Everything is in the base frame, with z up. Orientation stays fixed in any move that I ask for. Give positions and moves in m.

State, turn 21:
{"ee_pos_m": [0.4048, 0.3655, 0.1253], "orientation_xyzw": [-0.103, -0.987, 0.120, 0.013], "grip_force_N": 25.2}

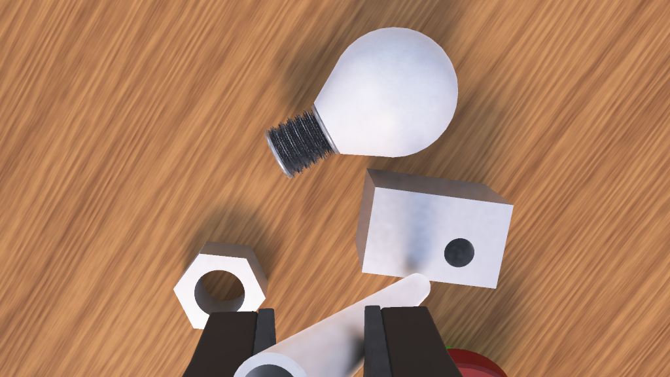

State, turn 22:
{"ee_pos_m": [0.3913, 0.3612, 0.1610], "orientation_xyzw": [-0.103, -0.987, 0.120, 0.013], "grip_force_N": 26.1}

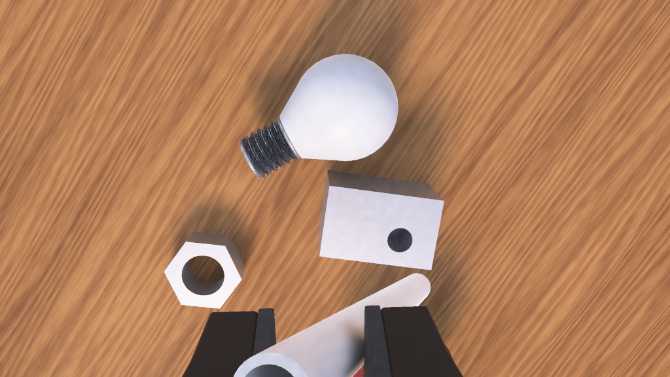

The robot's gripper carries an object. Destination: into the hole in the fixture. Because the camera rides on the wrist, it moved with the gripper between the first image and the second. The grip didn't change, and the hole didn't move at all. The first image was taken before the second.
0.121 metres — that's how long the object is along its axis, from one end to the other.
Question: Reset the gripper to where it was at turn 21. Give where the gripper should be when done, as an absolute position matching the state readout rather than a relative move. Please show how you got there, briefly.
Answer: Now at [0.3913, 0.3612, 0.1610]
Move by [0.0135, 0.0043, -0.0357]
x: 0.3913 + 0.0135 = 0.4048
y: 0.3612 + 0.0043 = 0.3655
z: 0.1610 - 0.0357 = 0.1253
Final answer: [0.4048, 0.3655, 0.1253]
